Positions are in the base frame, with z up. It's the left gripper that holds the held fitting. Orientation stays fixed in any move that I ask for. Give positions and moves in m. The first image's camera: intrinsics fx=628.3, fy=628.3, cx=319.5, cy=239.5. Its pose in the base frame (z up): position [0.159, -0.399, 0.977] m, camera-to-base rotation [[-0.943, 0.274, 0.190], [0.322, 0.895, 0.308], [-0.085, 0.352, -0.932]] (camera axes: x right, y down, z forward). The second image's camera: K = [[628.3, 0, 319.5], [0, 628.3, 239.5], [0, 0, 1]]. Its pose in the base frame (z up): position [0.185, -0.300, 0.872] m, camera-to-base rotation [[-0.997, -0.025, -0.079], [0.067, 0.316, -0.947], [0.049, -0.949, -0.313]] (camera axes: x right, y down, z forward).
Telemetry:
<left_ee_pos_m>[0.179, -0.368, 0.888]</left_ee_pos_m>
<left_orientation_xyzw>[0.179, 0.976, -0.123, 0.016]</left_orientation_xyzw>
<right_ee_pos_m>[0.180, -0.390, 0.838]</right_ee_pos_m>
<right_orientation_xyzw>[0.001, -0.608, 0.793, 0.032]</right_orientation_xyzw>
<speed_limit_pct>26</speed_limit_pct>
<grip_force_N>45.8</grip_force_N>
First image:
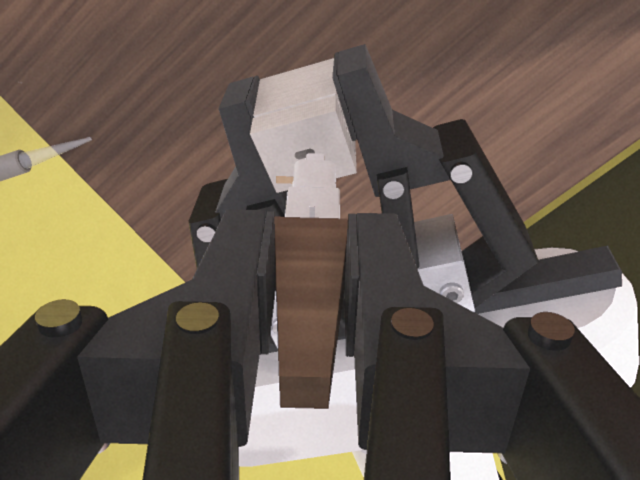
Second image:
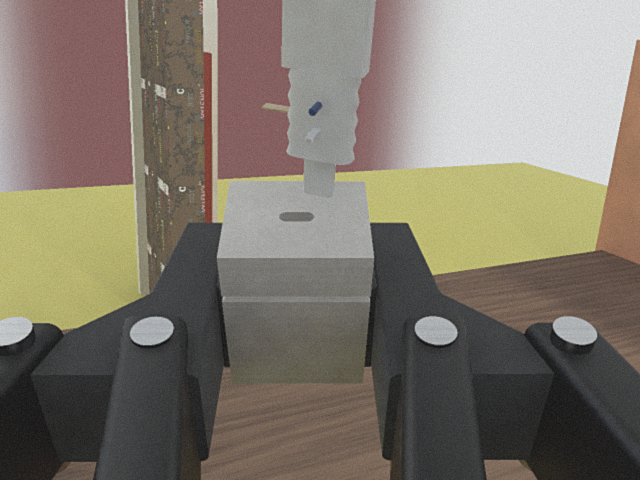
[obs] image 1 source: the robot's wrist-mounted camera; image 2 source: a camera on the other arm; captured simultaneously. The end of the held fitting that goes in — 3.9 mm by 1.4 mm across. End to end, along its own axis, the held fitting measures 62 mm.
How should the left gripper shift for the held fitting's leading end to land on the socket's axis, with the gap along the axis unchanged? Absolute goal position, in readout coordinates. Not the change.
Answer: [0.182, -0.367, 0.888]

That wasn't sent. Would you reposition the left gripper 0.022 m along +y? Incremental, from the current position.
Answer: [0.000, 0.022, 0.000]
